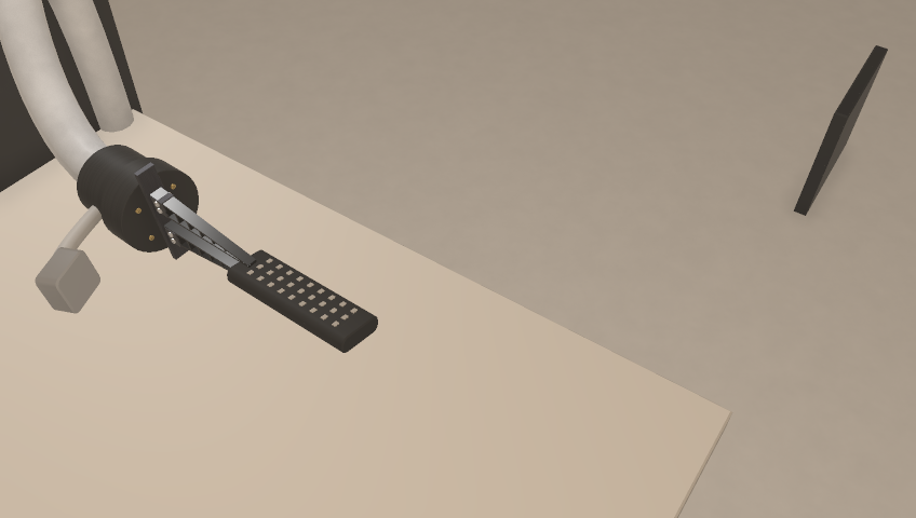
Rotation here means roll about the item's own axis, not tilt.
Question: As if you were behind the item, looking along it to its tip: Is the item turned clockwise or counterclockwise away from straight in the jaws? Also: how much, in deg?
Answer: 12° counterclockwise
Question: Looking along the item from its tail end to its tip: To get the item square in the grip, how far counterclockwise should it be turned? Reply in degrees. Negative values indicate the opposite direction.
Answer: -12
